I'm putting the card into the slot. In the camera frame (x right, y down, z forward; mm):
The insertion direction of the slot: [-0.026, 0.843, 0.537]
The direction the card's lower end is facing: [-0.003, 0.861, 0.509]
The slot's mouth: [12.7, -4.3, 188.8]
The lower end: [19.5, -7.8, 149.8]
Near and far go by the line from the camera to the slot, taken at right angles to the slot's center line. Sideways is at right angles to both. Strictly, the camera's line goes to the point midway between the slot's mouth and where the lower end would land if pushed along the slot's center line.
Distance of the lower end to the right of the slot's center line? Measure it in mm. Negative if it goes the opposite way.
10
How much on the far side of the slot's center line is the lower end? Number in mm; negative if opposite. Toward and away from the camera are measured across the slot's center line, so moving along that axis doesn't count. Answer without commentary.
-30
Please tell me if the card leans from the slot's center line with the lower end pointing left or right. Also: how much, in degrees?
2 deg right
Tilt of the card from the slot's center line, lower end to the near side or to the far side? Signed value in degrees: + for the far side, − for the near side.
-2
